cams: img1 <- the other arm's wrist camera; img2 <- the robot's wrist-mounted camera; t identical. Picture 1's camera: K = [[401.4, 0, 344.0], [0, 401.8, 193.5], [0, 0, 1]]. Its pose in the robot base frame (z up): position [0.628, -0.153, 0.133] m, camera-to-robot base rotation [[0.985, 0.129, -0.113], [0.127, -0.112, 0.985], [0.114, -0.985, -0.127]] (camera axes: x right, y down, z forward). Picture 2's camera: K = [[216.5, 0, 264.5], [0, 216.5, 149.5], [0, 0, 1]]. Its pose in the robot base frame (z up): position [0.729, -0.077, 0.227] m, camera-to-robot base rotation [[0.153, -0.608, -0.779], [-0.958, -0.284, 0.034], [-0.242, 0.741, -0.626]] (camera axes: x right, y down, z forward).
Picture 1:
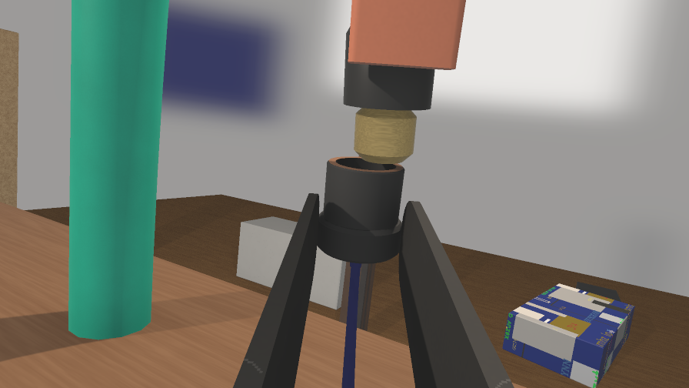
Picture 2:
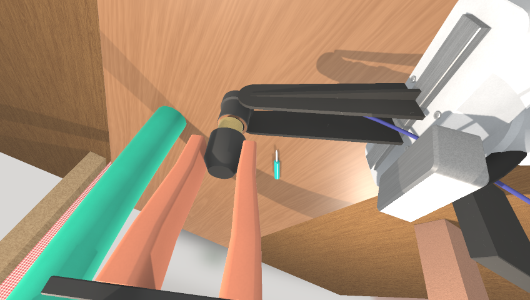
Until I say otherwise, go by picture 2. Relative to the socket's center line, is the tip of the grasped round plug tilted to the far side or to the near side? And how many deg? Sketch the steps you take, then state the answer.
If it were straight, the grasped round plug would be seen about 47° from end-on
It's seen about 48° from end-on
Its rear end leans 48 - 47 = 1° to the far side, so its tip points to the near side
Answer: Near side, 1°

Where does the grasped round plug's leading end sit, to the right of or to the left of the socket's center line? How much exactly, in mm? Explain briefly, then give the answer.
Tip at [231, 122], socket at [232, 125]
Gap along the axis ≈ 1.7 mm
Pushed straight in, it lands at [232, 121]
Its miss has a component of 1.5 px left
Scale that way ≈ 1.51 px/mm
Offset = 1.5 / 1.51 = 1.0 mm
Answer: Left, 1.0 mm

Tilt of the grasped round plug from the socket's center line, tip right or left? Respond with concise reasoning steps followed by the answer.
Tip at [231, 122]
30 mm back along its center line: [223, 161]
If it were straight, that would be at [221, 159]
The difference has a component of 2.8 px right
At about 1.77 px/mm, that's 2.8 / 1.77 = 1.6 mm
Its rear end leans asin(1.6 / 30) = 3° that way, so its tip points left
Answer: Left

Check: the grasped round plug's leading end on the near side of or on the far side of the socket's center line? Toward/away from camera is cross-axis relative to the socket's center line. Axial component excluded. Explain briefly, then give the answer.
Picture 2: tip at [231, 122], socket at [232, 125]
Picture 1: tip at [382, 159], socket at [365, 163]
Let g be the gap along the axis, d the offset away from picture 2's camera, and s the offset to the right in picture 2
s ≈ -1.0 mm
In picture 2 it looks -1.6 mm out along the axis: 0.74 g + 0.68 d = -1.6
In picture 1 it looks 4.3 mm across the axis (right is positive): -0.97 d - 0.23 s = 4.3
Solving: g = 1.7 mm, d = -4.2 mm
Answer: Near side
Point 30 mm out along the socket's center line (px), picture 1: [378, 45]
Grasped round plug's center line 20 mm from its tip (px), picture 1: [388, 81]
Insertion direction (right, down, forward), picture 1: [-0.09, 0.96, 0.26]
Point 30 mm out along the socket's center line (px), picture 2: [222, 161]
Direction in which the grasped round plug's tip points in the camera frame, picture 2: [0.07, -0.81, 0.59]
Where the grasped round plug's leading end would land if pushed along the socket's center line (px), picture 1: [382, 165]

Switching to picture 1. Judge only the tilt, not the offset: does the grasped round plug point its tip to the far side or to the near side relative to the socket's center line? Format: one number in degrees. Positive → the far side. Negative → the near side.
3
